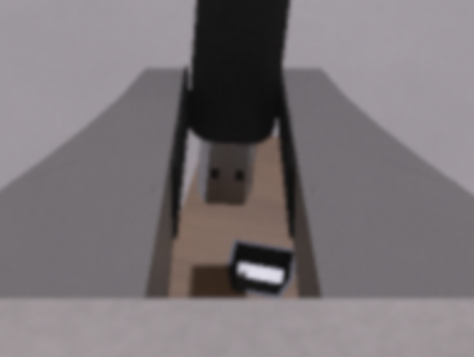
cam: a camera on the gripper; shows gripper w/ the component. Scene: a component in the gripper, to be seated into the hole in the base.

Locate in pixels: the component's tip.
(224, 187)
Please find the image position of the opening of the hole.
(260, 268)
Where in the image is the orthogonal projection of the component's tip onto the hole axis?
(262, 214)
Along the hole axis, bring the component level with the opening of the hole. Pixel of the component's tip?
(222, 239)
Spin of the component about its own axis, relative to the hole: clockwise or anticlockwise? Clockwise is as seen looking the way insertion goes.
Anticlockwise
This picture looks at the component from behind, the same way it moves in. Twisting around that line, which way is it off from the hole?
Counterclockwise.
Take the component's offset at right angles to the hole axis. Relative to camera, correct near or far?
Near
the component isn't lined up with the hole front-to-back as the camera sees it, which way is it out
back, away from the camera
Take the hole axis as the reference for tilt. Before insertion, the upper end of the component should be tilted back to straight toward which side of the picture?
Left
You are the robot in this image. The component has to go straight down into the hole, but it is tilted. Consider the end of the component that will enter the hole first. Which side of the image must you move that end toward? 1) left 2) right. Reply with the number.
2
